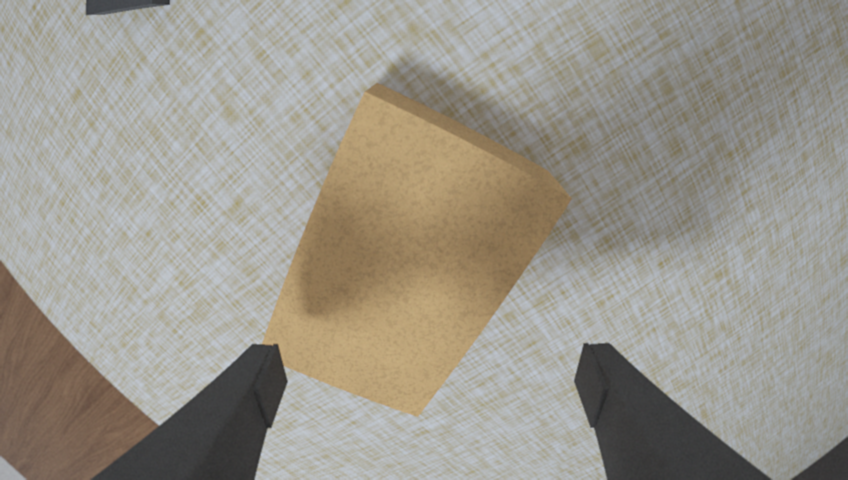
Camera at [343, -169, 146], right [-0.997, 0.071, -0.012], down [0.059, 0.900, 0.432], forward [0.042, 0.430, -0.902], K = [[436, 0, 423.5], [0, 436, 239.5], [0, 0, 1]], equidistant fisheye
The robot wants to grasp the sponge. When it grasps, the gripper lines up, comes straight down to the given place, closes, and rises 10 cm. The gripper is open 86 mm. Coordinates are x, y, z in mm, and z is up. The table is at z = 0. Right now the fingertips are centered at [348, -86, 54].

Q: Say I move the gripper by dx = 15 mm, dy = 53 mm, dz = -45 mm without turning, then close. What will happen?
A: It slips out as the fingers close.

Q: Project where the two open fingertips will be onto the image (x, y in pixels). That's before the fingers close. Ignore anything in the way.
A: [309, 383] and [502, 386]

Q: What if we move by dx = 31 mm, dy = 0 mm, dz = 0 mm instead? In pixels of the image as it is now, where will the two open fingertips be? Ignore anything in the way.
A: [196, 359] and [473, 371]

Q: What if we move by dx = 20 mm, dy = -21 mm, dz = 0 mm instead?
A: [201, 304] and [513, 309]
